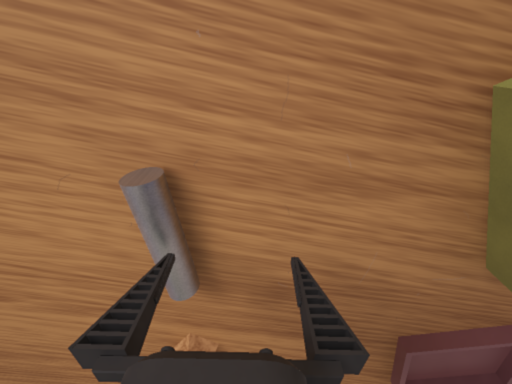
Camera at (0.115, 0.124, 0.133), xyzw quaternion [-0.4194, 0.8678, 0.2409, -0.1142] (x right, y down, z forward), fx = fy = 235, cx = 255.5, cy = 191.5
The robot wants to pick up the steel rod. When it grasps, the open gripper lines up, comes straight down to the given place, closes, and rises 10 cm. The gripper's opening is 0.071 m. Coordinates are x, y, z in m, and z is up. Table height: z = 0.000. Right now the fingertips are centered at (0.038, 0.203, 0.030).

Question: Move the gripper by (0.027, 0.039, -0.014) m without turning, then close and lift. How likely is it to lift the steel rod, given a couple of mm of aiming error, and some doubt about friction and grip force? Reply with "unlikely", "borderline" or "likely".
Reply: borderline
